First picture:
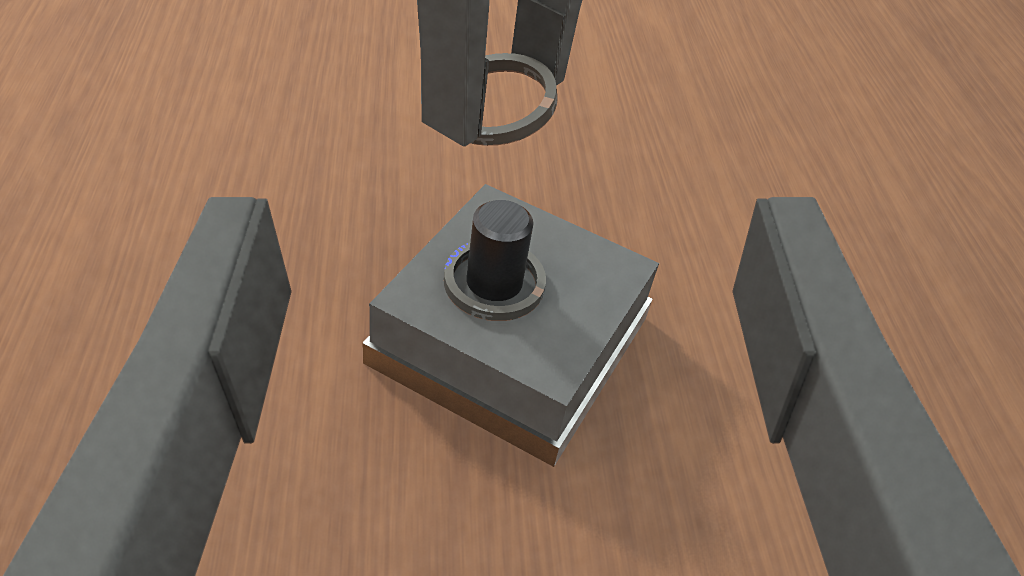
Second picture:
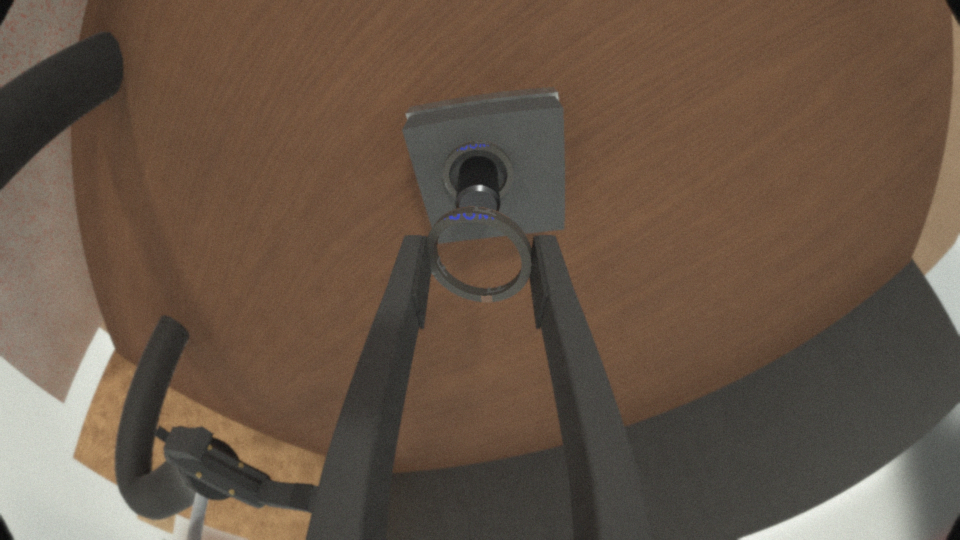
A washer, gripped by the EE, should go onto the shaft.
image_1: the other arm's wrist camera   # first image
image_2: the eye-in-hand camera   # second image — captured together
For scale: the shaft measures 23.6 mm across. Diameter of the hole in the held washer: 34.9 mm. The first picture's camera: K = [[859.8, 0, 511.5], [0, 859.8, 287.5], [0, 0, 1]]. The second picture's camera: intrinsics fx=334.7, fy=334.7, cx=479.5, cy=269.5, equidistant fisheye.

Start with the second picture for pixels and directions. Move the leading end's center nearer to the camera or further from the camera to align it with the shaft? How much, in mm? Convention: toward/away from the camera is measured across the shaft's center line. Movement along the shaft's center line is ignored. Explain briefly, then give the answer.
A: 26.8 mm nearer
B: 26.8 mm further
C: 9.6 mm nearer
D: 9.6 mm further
The second picture: leading end at [479, 253], shaft at [477, 206]
The first picture: leading end at [497, 104], shaft at [503, 216]
Let g be the gap along the axis, d the offset away from the second picture's camera, and s the offset to the right in the second picture
s ≈ 0.8 mm
In the second picture it looks 18.6 mm out along the axis: 0.57 g + 0.82 d = 18.6
In the first picture it looks 38.7 mm out along the axis: 0.75 g - 0.36 d + 0.56 s = 38.7
Solving: g = 46.4 mm, d = -9.6 mm
So: D
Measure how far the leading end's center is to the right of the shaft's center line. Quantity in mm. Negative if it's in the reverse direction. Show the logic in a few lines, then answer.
Leading end at [479, 253], shaft at [477, 206]
Gap along the axis ≈ 46.6 mm
Pushed straight on, it lands at [479, 190]
Its miss has a component of 1.5 px to the right
Scale that way ≈ 1.96 px/mm
Offset = 1.5 / 1.96 = 0.8 mm
So: 0.8
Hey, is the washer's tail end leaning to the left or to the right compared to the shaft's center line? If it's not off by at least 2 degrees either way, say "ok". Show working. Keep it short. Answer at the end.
Leading end at [479, 253]
10 mm back along its center line: [473, 269]
If it were straight, that would be at [479, 271]
The difference has a component of 6.1 px to the left
At about 2.68 px/mm, that's 6.1 / 2.68 = 2.3 mm
Its tail end leans asin(2.3 / 10) = 13° that way, so its leading end points to the right
So: left
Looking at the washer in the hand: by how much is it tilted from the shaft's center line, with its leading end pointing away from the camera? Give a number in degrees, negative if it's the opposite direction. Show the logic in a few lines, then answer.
Leading end at [479, 253]
10 mm back along its center line: [473, 269]
If it were straight, that would be at [479, 271]
The difference has a component of 2.2 px nearer to the camera
At about 1.87 px/mm, that's 2.2 / 1.87 = 1.2 mm
Its tail end leans asin(1.2 / 10) = 7° that way, so its leading end points further from the camera
So: 7
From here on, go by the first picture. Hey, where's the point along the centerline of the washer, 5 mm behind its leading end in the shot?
[495, 93]
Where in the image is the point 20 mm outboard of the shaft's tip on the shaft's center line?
[509, 176]
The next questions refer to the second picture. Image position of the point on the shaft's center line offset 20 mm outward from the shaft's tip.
[477, 230]
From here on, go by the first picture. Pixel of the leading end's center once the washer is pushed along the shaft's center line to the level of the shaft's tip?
[485, 203]
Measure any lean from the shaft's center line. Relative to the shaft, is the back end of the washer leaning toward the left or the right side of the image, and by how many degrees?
Toward the left side, 13 degrees
